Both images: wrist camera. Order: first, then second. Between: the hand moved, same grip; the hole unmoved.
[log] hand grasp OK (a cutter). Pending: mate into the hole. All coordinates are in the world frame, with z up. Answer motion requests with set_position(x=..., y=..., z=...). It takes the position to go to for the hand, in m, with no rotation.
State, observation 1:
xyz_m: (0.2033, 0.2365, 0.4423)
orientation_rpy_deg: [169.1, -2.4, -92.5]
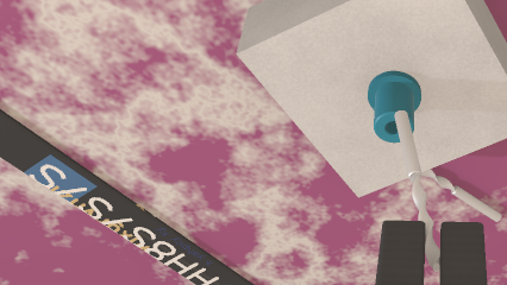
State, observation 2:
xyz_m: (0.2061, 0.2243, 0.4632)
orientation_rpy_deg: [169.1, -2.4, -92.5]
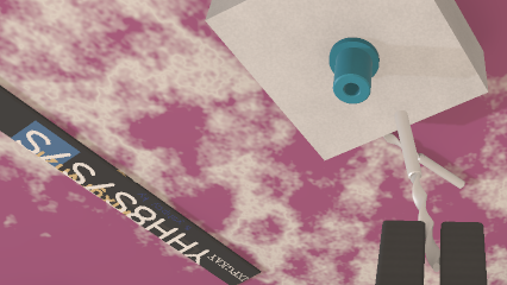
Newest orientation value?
[169.1, -2.4, -92.5]
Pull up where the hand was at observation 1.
(0.2033, 0.2365, 0.4423)
